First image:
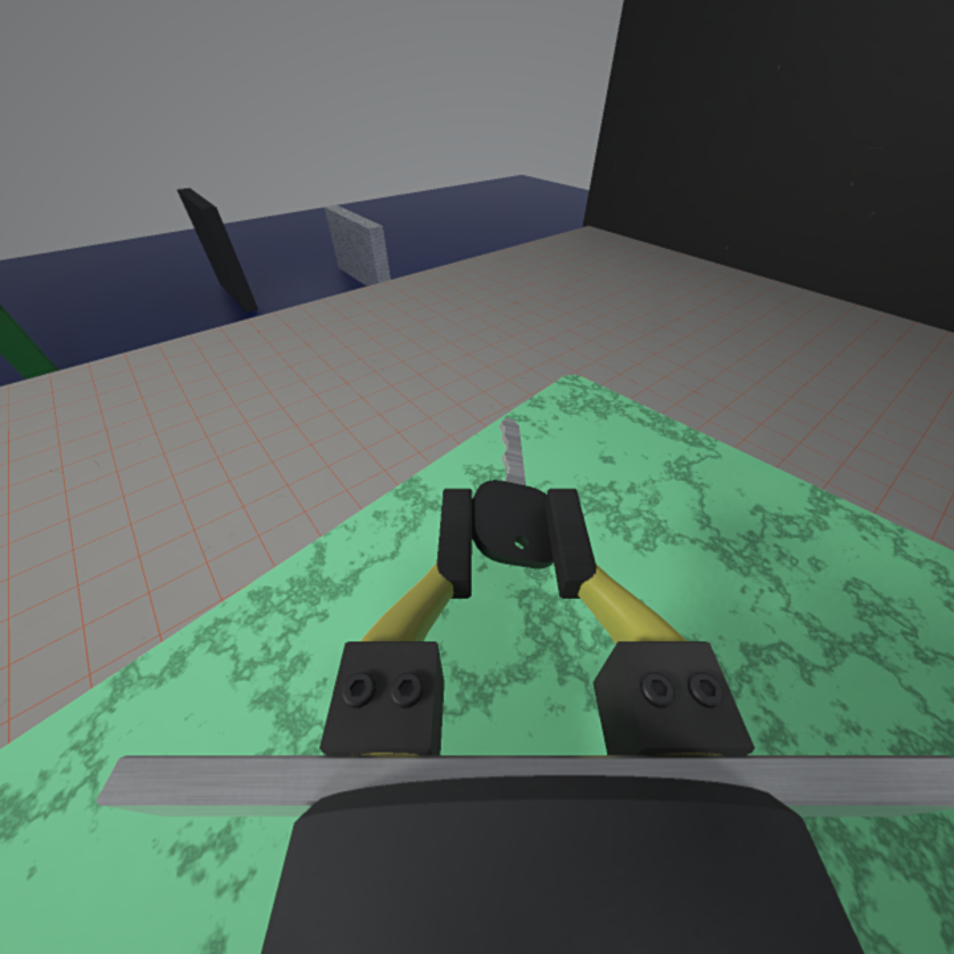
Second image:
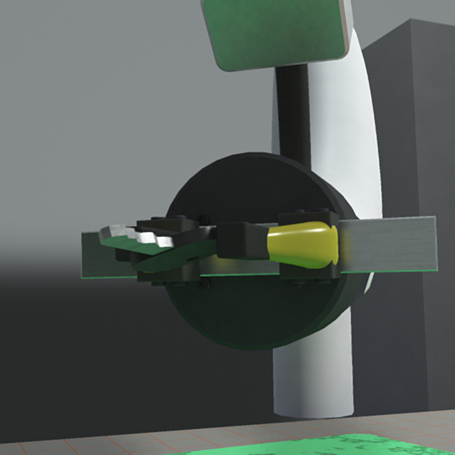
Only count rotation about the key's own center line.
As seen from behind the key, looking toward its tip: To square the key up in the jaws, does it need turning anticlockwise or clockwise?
anticlockwise
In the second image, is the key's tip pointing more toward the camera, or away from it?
toward
